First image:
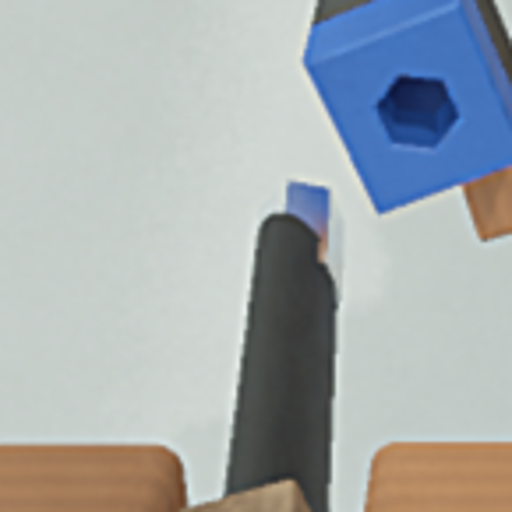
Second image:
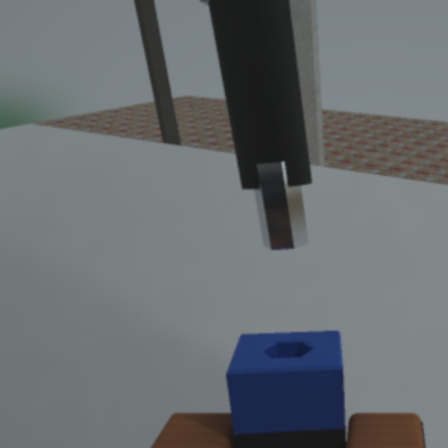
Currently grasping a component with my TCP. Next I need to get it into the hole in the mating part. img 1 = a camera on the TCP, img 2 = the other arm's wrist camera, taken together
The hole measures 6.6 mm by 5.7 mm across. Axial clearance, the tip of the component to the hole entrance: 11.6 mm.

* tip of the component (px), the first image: [302, 213]
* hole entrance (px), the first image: [417, 113]
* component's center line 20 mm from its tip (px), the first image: [289, 371]
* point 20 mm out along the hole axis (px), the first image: [410, 226]
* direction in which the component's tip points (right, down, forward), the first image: [-0.09, -0.57, 0.82]
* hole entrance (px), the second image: [287, 348]
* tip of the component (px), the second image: [286, 245]
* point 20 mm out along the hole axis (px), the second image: [274, 187]
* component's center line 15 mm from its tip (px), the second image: [267, 123]
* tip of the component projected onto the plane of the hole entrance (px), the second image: [292, 326]
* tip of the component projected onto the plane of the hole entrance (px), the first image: [315, 150]
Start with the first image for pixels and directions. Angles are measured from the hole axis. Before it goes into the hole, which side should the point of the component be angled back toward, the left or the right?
It should be angled back toward the right.
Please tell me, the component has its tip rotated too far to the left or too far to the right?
Too far to the left.
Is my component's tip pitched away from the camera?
No.
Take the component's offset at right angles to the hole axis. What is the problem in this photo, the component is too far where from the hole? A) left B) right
A
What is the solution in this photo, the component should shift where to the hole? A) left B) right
B
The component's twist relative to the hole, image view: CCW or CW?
CW
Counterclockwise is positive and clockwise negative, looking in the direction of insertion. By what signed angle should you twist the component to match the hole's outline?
+6°
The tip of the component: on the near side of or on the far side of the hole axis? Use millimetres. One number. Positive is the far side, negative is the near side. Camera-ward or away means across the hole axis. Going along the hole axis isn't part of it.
4.3
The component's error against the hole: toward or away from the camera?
Away
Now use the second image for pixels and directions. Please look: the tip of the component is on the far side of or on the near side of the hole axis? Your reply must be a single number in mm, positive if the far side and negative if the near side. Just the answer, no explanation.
8.5
